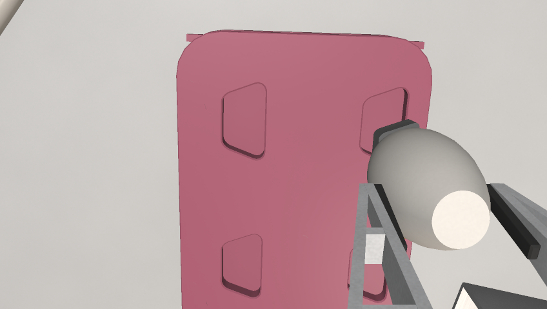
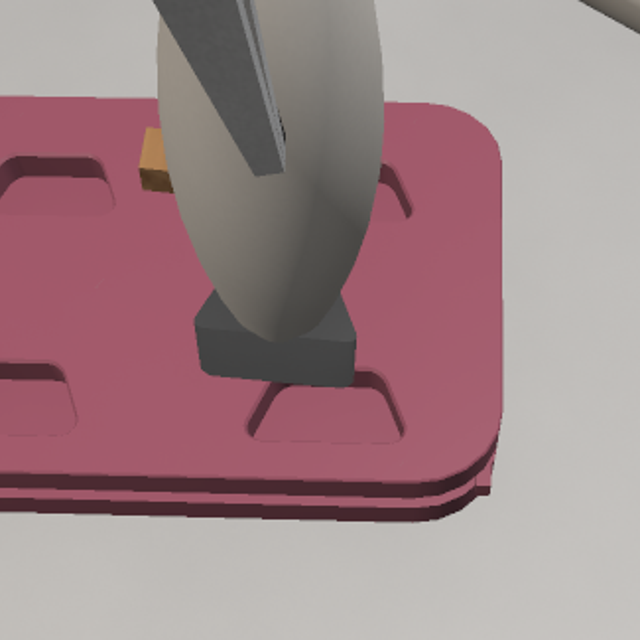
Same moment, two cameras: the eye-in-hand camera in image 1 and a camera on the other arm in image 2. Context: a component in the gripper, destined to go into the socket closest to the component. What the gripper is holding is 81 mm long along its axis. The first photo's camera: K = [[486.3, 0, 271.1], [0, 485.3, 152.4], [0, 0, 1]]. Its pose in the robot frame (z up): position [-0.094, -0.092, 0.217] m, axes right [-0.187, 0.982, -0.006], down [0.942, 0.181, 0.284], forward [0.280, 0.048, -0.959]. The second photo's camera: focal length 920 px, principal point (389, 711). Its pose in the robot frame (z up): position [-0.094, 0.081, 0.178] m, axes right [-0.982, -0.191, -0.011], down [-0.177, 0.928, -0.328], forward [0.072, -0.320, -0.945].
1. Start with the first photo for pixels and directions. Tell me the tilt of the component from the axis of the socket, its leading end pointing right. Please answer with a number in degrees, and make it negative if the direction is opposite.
+2
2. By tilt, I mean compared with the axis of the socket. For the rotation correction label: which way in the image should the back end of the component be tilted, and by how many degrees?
Right, 2°
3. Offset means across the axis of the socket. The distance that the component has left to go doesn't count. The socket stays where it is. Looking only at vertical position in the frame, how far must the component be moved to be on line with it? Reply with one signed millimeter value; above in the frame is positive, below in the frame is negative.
+8 mm
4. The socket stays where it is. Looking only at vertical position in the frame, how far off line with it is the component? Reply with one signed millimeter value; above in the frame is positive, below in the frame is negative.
-8 mm
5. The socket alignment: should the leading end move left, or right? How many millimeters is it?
0 mm
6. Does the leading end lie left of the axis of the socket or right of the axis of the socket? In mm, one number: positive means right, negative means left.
0
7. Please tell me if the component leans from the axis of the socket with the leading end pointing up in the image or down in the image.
down
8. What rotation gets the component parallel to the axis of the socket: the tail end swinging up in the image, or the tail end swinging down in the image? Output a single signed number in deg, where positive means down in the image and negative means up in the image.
+6
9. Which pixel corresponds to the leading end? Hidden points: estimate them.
(389, 154)
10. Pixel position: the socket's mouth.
(383, 126)
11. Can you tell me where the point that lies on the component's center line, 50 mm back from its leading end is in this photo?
(424, 186)
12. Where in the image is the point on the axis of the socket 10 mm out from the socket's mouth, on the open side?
(388, 132)
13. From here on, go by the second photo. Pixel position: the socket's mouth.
(326, 403)
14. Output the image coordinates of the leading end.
(280, 353)
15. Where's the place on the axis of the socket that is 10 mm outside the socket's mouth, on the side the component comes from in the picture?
(322, 371)
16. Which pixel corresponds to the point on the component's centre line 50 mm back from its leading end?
(272, 106)
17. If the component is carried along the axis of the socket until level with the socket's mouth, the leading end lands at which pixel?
(288, 403)
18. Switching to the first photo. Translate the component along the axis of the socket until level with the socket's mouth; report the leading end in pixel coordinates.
(381, 144)
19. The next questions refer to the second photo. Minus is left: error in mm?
-8 mm
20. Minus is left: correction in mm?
8 mm
